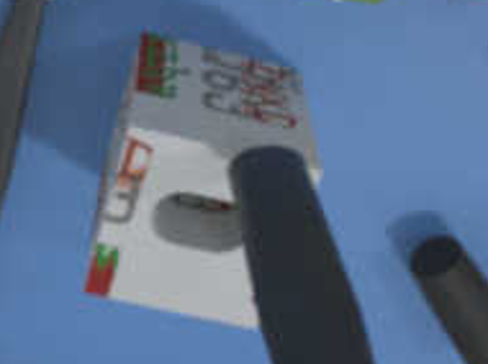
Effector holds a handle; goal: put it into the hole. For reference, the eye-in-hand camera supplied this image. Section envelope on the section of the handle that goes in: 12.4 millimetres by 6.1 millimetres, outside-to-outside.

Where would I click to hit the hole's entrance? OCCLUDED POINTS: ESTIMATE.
(201, 223)

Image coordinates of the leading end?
(262, 155)

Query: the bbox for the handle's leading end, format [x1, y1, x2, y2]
[239, 144, 284, 167]

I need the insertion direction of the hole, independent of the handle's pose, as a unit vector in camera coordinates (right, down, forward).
[0.01, -0.48, 0.88]

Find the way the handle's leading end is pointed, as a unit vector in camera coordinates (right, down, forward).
[-0.05, -0.40, 0.91]

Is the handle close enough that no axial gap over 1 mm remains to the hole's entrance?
Yes

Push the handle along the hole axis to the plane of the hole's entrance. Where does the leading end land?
(262, 154)

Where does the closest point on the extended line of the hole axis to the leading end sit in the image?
(201, 224)

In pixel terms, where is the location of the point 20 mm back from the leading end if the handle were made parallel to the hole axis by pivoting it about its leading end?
(272, 232)

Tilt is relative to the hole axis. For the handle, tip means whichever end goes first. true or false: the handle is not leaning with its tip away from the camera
false

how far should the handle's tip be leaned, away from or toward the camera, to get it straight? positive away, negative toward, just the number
-5°

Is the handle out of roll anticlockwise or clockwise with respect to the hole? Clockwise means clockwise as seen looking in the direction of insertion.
Anticlockwise

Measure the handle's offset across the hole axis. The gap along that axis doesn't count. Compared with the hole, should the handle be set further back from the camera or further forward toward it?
Further back

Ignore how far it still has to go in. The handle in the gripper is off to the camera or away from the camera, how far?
To the camera, 13 mm.

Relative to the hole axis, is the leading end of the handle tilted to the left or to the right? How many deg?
4° left

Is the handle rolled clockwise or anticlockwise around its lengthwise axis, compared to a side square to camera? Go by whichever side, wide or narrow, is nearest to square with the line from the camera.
Clockwise

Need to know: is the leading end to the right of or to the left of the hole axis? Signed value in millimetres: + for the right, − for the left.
11
